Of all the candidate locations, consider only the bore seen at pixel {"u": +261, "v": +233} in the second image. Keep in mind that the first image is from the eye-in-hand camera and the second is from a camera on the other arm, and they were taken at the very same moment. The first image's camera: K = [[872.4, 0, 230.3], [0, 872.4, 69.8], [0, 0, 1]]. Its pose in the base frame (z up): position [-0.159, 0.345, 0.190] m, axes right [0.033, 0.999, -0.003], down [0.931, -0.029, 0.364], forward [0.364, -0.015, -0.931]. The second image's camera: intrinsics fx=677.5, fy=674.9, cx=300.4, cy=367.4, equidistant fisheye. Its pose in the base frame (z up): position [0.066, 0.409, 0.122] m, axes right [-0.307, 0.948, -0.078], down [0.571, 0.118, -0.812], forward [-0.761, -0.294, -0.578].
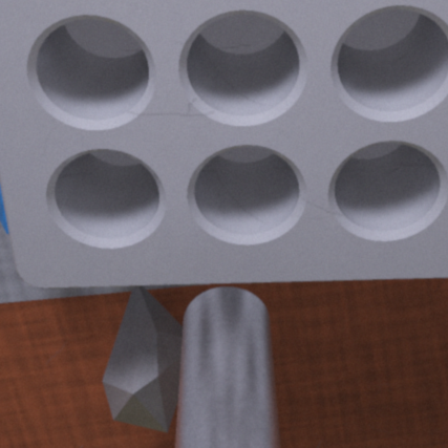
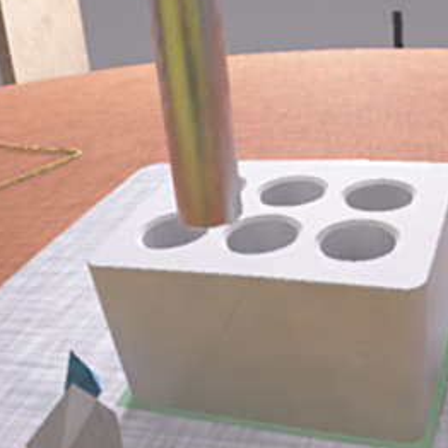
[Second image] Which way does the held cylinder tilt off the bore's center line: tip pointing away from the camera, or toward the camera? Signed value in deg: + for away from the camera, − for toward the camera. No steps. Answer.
-5
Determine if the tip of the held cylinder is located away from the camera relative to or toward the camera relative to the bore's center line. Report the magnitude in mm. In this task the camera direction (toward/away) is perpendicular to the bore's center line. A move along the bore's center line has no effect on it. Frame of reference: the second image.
13.1 mm toward
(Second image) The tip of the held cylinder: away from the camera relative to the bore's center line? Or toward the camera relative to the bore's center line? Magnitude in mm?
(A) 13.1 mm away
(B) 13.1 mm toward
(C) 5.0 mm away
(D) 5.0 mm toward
B
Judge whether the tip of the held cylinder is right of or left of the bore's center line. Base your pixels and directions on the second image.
Left
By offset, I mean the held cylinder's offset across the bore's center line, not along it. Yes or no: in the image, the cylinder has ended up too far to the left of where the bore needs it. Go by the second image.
Yes
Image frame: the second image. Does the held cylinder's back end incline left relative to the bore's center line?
No
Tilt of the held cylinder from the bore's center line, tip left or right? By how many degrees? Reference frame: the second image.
3° left
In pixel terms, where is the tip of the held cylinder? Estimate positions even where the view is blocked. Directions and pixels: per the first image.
(226, 320)
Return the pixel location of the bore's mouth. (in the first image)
(246, 196)
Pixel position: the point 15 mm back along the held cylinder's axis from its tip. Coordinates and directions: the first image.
(227, 379)
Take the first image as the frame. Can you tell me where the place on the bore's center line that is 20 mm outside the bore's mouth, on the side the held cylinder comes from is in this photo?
(249, 268)
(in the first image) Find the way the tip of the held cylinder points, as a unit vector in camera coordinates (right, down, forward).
[-0.01, -0.36, 0.93]
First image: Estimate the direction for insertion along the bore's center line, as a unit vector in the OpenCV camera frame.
[0.00, -0.44, 0.90]
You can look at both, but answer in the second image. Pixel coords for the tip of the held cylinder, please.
(211, 217)
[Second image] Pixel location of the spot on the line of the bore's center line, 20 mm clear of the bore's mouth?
(250, 162)
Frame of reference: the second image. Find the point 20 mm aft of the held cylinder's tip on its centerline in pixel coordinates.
(200, 134)
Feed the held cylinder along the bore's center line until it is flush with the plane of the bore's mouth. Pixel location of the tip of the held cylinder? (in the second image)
(220, 266)
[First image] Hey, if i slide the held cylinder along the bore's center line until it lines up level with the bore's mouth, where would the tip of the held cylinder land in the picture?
(226, 271)
